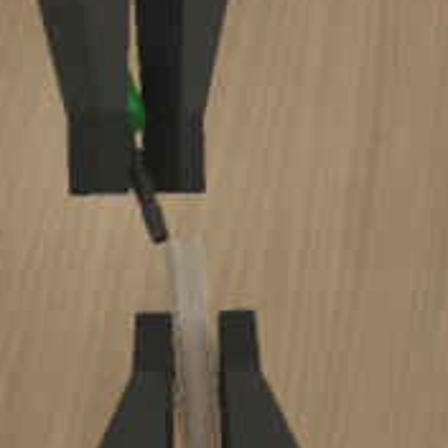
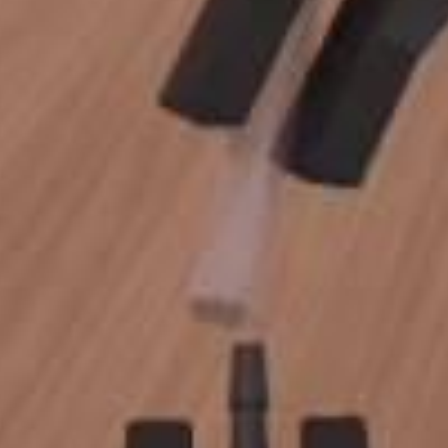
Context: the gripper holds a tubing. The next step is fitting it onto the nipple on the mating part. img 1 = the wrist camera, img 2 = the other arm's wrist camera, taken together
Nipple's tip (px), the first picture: (161, 239)
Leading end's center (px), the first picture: (183, 245)
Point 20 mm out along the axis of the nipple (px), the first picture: (192, 326)
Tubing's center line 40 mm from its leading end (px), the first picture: (202, 440)
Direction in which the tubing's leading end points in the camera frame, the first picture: [-0.06, -0.77, 0.64]
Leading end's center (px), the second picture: (219, 314)
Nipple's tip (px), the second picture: (248, 346)
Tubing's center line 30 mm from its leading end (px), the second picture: (271, 85)
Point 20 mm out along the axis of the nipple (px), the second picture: (247, 177)
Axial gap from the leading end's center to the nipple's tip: 3 mm
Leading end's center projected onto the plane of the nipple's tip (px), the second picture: (218, 340)
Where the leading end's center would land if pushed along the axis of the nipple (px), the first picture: (178, 233)
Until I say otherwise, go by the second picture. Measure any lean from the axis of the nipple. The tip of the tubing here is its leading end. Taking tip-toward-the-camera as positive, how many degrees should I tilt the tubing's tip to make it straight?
-6 degrees
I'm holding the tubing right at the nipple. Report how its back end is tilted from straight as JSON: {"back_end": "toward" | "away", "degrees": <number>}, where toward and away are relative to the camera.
{"back_end": "away", "degrees": 6}
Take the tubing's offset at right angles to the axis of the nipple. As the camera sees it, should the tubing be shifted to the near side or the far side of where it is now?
the far side
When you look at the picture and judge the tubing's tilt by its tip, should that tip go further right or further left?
The tip should go further right.
